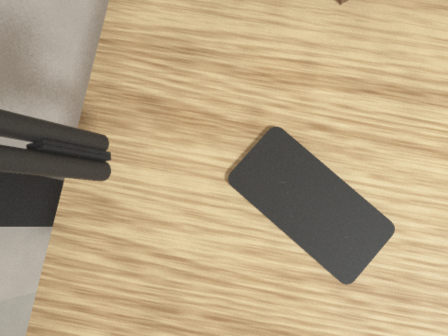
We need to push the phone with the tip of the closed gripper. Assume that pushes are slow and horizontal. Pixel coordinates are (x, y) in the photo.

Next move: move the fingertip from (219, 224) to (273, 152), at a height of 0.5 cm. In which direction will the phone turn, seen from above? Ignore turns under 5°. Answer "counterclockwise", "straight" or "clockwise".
clockwise
